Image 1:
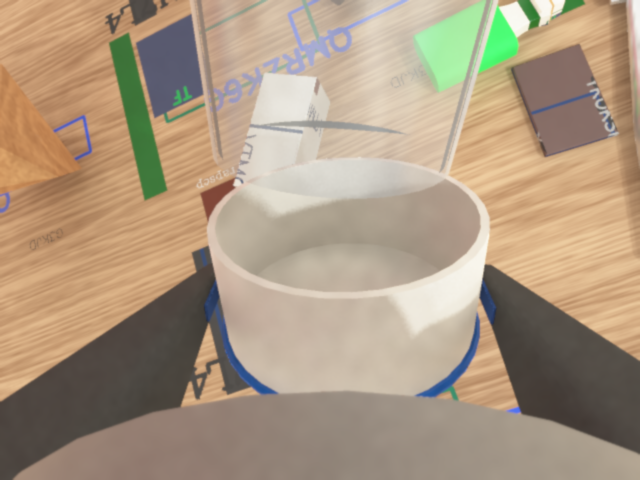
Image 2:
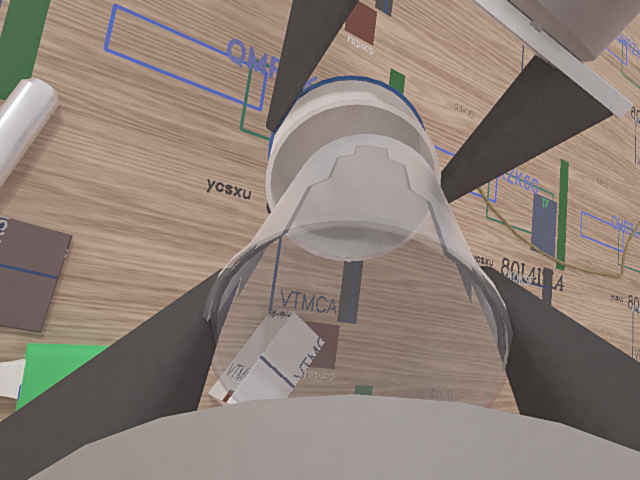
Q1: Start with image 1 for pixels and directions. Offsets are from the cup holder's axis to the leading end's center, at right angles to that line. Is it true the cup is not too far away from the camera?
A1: Yes
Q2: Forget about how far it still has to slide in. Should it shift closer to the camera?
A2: No
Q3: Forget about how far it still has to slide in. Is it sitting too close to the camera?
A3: Yes
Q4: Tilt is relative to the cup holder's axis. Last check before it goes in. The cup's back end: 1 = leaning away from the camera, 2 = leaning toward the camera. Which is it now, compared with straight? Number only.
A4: 1
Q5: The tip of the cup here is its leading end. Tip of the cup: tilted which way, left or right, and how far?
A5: 6° to the left
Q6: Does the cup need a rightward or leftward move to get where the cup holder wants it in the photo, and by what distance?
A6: Rightward, 2.5 mm
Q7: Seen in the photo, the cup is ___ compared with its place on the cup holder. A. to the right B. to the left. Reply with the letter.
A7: B
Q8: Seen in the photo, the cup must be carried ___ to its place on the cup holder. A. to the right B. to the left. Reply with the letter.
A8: A
